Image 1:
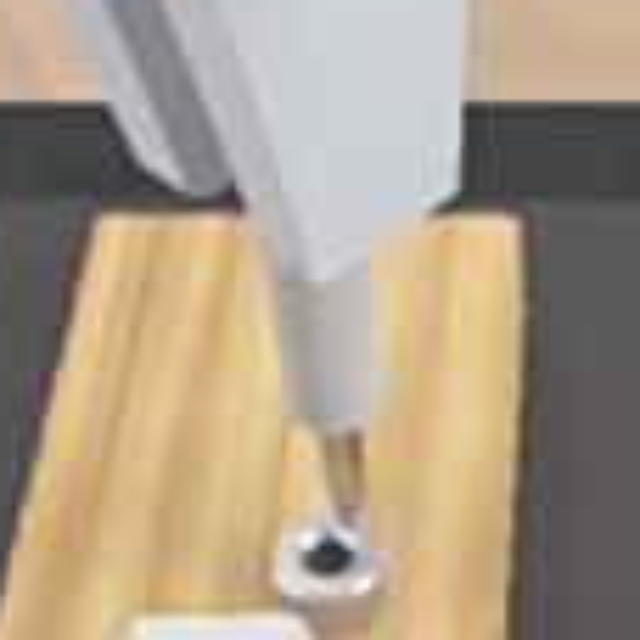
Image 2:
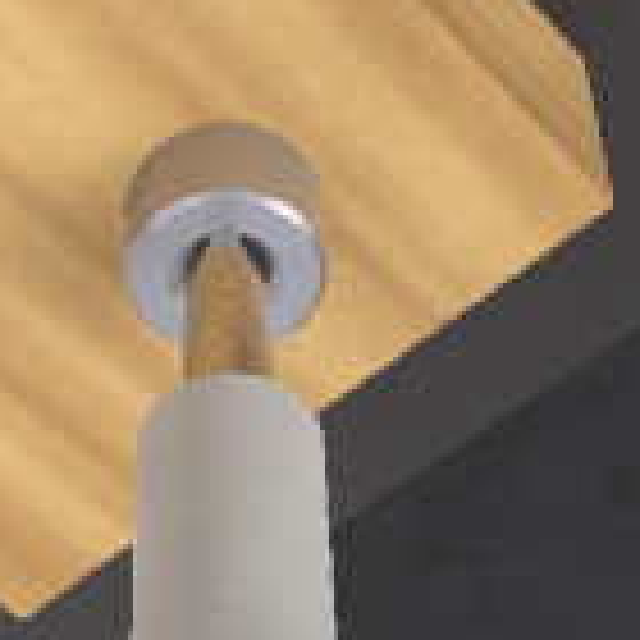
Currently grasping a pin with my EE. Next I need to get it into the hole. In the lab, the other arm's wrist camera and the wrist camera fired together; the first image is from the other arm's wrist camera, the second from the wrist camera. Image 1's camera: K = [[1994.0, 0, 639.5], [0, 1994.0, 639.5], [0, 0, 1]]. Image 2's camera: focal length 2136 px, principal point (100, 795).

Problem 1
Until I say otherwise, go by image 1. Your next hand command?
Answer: Move the pin 3.1 mm to the left and 2.2 mm toward the viewer. Then slide it straight in.
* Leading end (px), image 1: (353, 530)
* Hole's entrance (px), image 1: (326, 553)
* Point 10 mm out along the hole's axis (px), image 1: (313, 489)
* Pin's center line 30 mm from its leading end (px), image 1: (323, 315)
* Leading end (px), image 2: (224, 226)
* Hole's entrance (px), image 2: (226, 279)
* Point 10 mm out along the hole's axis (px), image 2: (228, 394)
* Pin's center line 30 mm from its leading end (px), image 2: (232, 596)
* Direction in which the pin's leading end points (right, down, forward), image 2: [0.03, -0.75, 0.66]
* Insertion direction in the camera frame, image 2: [0.02, -0.78, 0.63]
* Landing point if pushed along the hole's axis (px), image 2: (224, 224)
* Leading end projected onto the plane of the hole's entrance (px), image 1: (353, 531)

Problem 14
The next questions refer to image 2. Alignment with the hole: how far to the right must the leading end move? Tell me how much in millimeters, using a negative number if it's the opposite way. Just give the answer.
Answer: 0.0

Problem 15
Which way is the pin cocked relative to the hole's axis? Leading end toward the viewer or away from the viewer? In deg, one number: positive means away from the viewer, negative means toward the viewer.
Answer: 2
